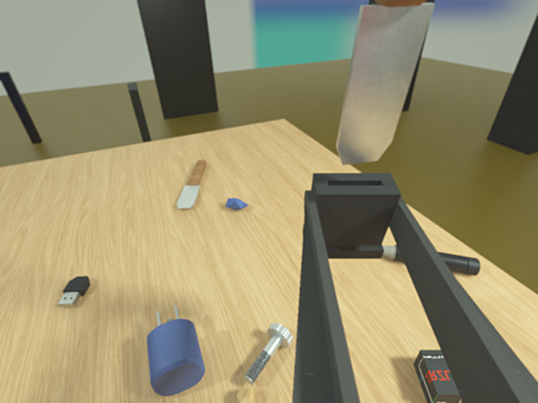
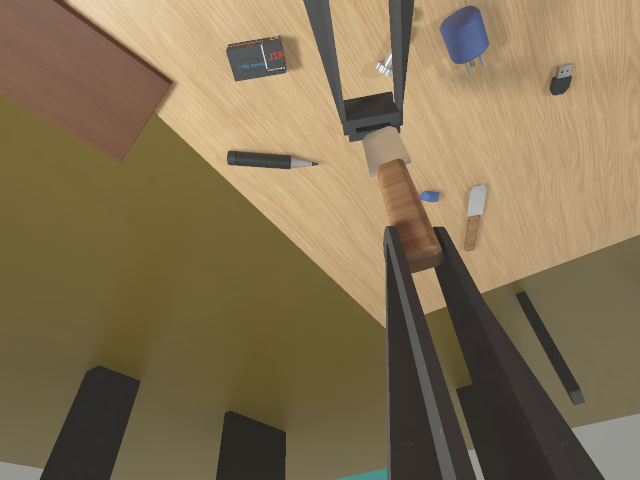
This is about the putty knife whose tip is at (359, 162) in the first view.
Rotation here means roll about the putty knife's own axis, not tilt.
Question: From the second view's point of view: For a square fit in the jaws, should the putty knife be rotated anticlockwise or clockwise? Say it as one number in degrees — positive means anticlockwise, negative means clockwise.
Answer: -23.6
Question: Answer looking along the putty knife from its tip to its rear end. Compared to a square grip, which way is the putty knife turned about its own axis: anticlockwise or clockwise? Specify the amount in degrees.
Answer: Clockwise, 23.6°
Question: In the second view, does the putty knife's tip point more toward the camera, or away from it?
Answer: Away
